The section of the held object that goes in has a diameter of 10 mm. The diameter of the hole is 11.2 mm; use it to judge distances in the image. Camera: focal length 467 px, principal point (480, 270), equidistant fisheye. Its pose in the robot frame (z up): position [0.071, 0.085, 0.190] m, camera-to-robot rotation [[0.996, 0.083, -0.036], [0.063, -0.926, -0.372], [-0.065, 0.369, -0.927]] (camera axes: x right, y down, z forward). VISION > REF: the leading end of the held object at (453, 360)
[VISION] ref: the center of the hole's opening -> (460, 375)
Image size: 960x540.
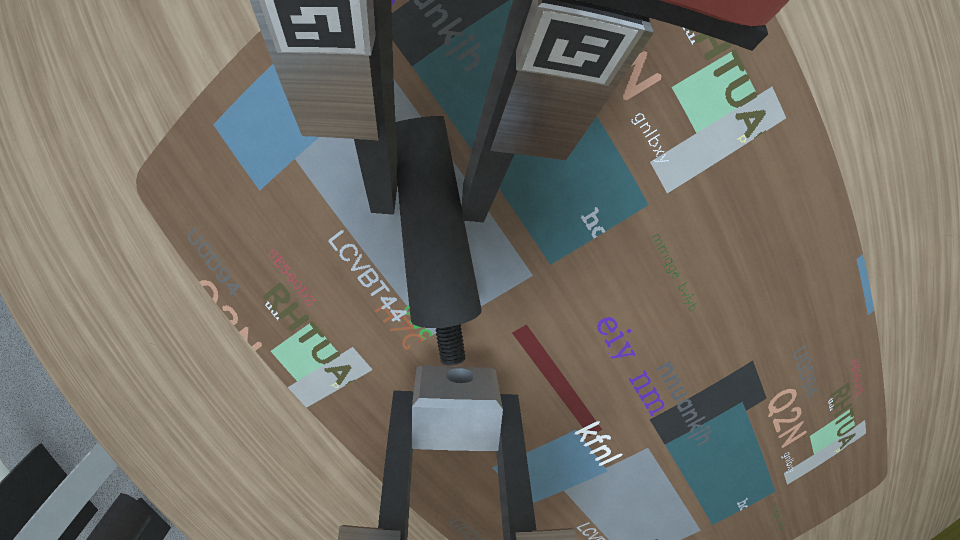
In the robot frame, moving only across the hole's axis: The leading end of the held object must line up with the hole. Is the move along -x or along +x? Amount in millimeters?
+x, 3.1 mm
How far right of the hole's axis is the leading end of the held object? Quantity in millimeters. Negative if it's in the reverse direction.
-3.0
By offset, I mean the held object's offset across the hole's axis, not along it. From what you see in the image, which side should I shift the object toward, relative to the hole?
The right
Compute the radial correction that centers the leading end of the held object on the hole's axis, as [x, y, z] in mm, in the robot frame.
[3.1, 0.2, 2.2]
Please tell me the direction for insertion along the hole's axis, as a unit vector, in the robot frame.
[0.00, -1.00, 0.07]
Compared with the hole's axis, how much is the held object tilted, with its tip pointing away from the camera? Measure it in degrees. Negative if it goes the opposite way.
-4.1
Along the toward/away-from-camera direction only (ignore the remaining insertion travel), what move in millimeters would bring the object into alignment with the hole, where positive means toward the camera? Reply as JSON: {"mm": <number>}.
{"mm": 2.4}
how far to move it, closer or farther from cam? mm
closer, 2.4 mm
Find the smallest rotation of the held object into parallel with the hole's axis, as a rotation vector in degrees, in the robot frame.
[3, -1, -11]
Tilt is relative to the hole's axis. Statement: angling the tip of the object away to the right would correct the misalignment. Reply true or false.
false
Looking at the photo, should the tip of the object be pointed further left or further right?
It should be pointed further left.
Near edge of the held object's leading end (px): (452, 365)
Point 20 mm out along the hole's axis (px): (462, 329)
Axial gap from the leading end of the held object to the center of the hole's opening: 5.3 mm
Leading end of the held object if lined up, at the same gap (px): (460, 363)
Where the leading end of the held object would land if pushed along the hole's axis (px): (452, 372)
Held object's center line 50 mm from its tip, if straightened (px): (460, 233)
